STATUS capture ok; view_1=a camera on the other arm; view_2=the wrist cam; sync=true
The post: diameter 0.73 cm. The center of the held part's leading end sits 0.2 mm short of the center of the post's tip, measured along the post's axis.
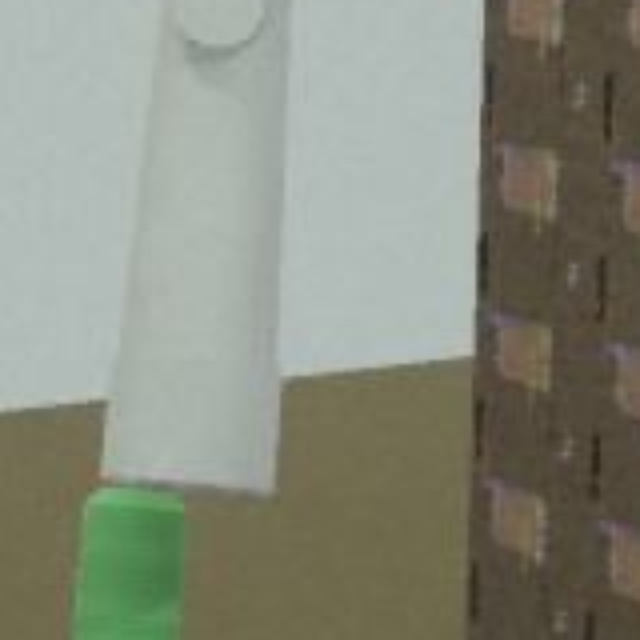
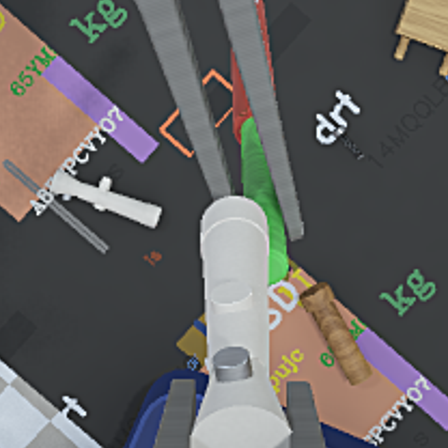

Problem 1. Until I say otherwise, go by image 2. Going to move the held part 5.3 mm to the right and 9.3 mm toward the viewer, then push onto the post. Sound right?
Not yet. That move goes the wrong way. Move the held part 5.3 mm to the right and 9.3 mm away from the viewer. Then guide it straight on.
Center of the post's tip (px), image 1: [138, 490]
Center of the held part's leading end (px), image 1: [186, 488]
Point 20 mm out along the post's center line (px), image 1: [164, 210]
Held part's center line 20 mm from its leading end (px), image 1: [211, 187]
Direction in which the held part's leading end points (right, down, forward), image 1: [-0.09, 0.98, -0.19]
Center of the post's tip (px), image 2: [267, 270]
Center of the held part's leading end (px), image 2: [234, 225]
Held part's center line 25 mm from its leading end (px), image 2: [236, 303]
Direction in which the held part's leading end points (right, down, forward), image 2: [-0.01, -0.37, 0.93]
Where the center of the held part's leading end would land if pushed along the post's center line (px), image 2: [234, 224]
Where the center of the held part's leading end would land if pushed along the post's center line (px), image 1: [186, 491]
